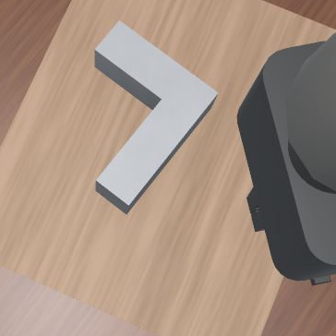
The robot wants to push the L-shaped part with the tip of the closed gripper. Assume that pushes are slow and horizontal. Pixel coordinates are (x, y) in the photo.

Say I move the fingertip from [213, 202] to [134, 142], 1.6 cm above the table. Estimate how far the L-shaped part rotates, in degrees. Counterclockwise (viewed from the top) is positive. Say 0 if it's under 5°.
-29
